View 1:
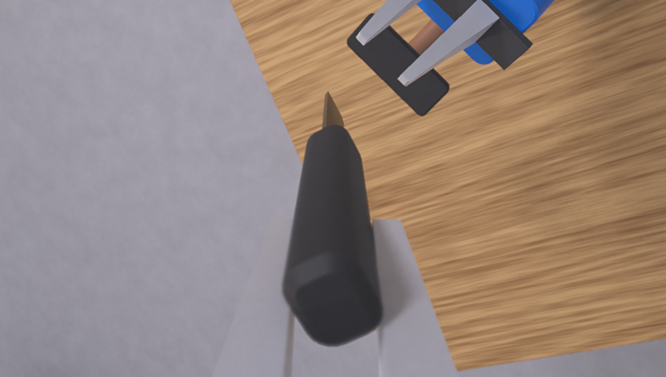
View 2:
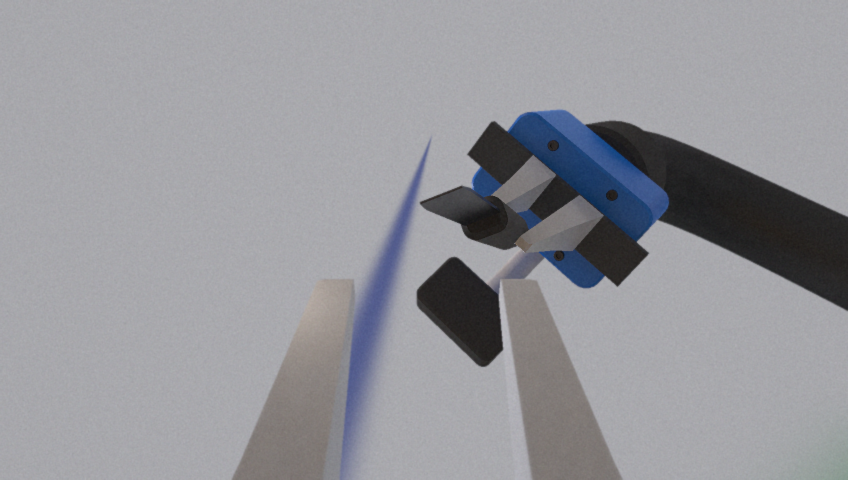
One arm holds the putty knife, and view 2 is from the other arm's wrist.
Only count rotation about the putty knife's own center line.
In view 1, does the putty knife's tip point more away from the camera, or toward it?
away

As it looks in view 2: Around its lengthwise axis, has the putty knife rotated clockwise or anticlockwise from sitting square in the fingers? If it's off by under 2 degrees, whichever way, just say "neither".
clockwise

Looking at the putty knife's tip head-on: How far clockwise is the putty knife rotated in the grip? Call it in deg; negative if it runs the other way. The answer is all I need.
28
